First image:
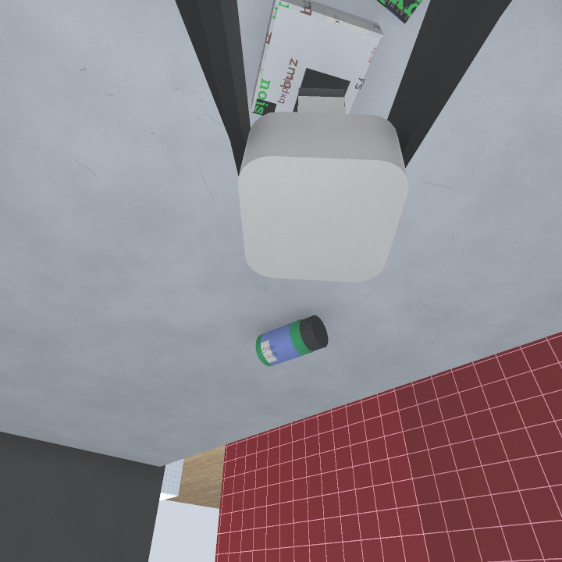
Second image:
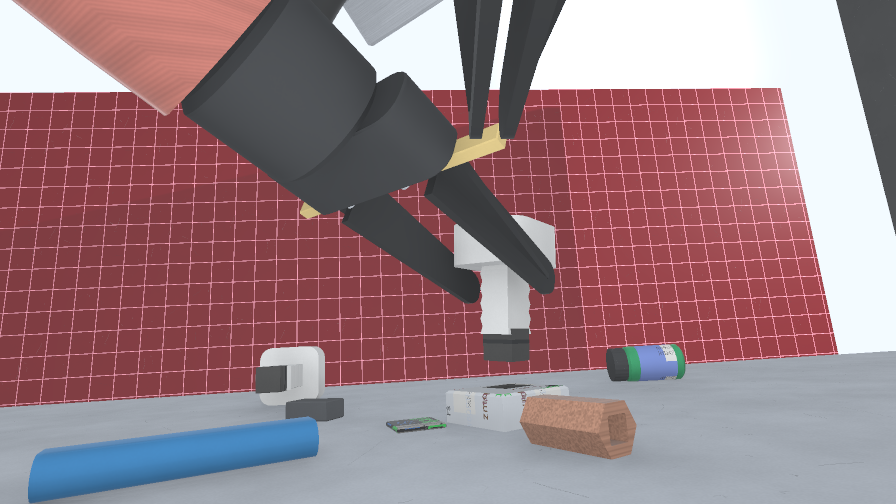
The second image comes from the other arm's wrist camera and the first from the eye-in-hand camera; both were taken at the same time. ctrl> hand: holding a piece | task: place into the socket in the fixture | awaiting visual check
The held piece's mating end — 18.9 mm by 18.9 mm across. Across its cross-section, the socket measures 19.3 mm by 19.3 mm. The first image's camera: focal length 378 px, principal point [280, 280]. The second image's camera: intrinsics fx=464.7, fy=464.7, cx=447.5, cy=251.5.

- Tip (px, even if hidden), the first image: [319, 109]
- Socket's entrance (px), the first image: [320, 97]
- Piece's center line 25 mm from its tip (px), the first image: [319, 139]
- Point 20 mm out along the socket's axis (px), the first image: [323, 118]
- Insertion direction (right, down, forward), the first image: [0.00, -0.77, 0.64]
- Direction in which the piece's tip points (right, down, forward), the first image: [0.07, -0.77, 0.64]
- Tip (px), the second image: [506, 360]
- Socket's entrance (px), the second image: [507, 386]
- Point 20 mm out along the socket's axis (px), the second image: [504, 350]
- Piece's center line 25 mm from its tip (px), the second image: [505, 315]
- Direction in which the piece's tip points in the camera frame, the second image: [0.00, 0.99, -0.16]
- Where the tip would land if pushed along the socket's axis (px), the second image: [508, 386]
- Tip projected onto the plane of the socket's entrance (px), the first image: [317, 94]
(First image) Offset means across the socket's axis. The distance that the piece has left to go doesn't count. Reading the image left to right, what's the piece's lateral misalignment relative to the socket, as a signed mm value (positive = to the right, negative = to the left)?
-1.2 mm
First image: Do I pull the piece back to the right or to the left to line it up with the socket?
right
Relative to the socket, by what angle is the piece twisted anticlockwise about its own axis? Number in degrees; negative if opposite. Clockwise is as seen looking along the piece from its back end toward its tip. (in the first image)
16
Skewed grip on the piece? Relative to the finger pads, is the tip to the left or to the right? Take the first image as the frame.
Right
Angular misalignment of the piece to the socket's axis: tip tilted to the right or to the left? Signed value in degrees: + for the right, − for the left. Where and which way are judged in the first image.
4
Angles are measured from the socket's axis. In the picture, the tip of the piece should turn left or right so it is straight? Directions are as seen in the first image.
left
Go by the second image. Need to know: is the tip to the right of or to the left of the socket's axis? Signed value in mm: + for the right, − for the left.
0.6
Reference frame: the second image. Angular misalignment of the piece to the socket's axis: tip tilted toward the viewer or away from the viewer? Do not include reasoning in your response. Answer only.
Away
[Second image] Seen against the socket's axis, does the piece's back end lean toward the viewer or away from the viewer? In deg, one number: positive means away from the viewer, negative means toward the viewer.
-2
